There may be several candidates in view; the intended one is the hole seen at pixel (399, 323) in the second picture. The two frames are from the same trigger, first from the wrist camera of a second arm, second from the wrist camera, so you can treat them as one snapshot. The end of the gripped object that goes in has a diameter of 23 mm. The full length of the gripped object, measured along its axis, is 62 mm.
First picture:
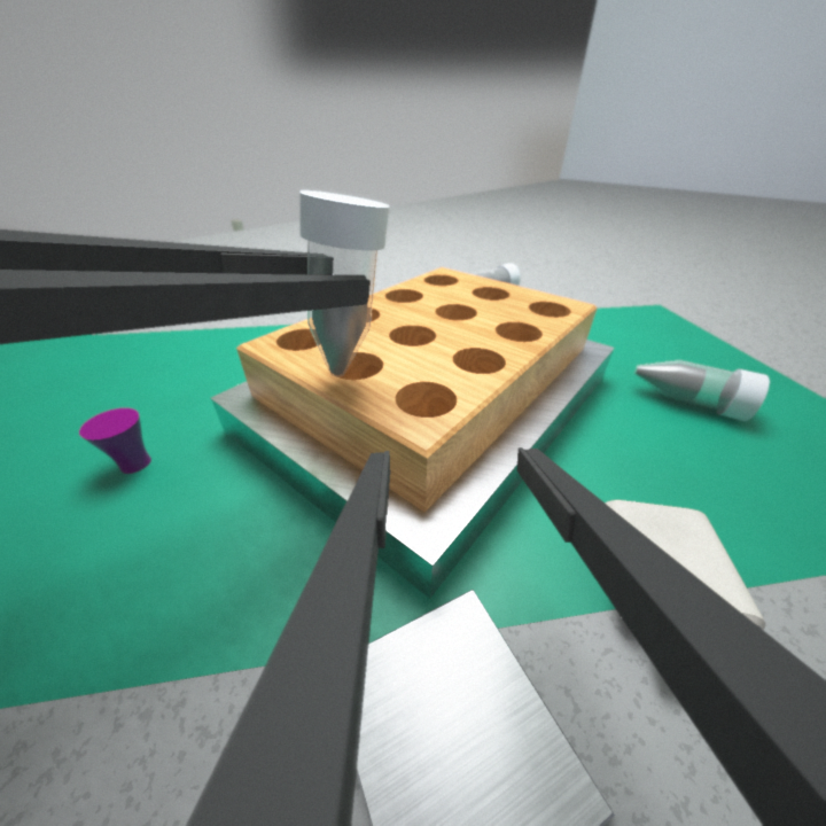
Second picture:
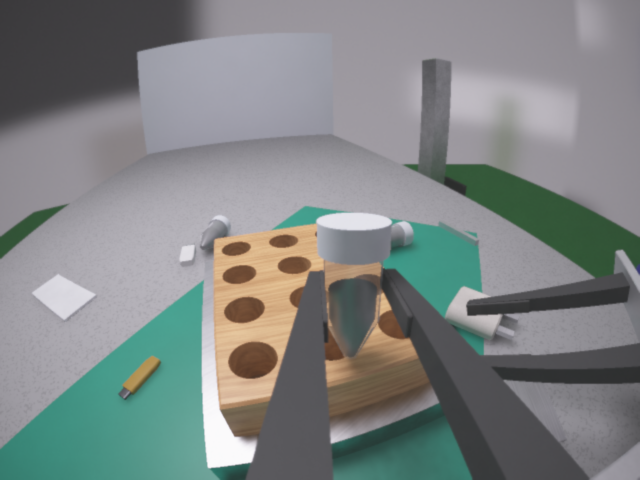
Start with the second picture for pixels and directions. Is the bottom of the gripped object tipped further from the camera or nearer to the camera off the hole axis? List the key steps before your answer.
If it were straight, the gripped object would be seen about 41° from end-on
It's seen about 51° from end-on
Its top leans 51 - 41 = 10° further from the camera, so its bottom points nearer to the camera
Final answer: Nearer
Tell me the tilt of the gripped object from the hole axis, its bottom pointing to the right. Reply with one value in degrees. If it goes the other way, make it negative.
2
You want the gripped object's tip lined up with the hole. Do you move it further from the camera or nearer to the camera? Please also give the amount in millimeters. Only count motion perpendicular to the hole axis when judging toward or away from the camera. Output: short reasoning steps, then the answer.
The second picture: bottom at (350, 355), hole at (399, 323)
The first picture: bottom at (336, 373), hole at (426, 398)
Let g be the gap along the axis, d the offset away from the second picture's camera, and s the offset to the right in the second picture
s ≈ -21.9 mm
In the second picture it looks -18.5 mm out along the axis: 0.75 g + 0.66 d + 0.06 s = -18.5
In the first picture it looks -36.3 mm across the axis (right is positive): 0.93 d + 0.37 s = -36.3
Solving: g = 3.8 mm, d = -30.3 mm
Final answer: 30.3 mm further
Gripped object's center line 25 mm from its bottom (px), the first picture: (339, 313)
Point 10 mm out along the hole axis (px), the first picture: (426, 376)
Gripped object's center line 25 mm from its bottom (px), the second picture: (352, 308)
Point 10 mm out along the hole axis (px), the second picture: (402, 309)
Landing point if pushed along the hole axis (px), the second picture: (349, 360)
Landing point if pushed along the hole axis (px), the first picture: (338, 382)
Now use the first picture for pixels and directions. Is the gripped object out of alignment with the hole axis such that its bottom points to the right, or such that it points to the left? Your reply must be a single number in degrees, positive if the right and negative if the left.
-9
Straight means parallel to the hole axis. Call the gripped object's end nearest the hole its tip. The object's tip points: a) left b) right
a
